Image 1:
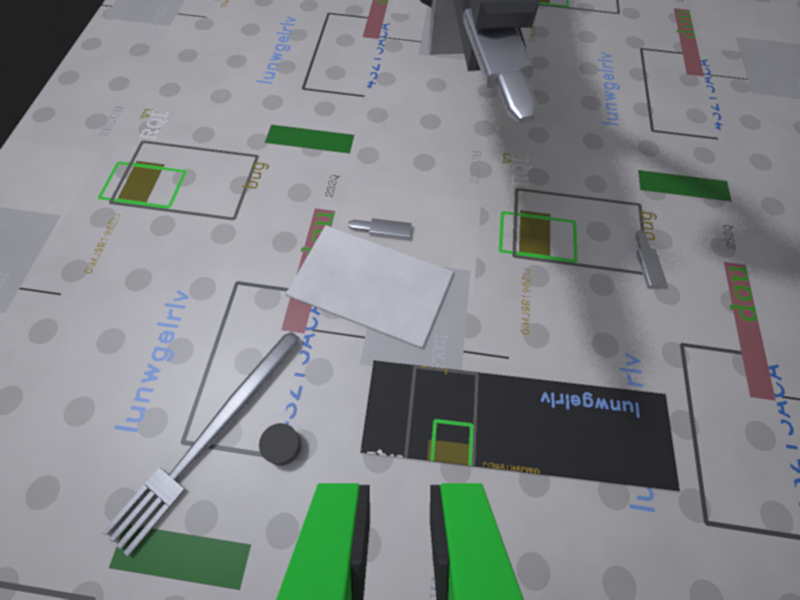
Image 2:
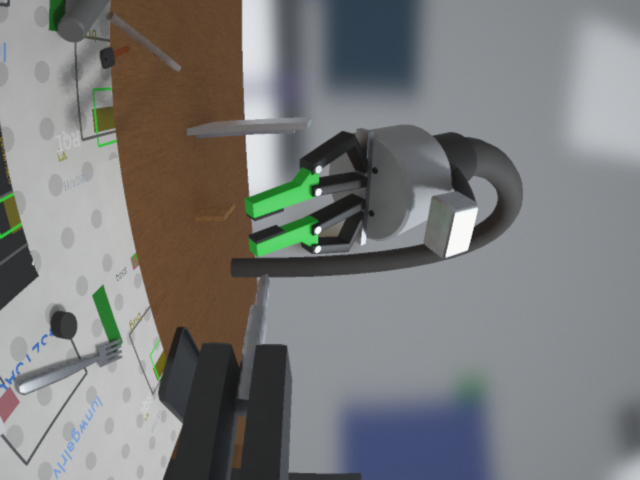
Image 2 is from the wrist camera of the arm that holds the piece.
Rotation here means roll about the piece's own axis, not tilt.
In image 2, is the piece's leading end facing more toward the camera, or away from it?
Away
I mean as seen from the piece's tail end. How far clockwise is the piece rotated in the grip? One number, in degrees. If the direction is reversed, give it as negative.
8.5
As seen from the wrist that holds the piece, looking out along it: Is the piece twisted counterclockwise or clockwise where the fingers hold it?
Clockwise
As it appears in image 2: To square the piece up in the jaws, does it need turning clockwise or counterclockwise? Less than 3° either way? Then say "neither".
Counterclockwise
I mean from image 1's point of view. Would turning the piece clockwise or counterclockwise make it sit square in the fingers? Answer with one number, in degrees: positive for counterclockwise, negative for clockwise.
-8.5
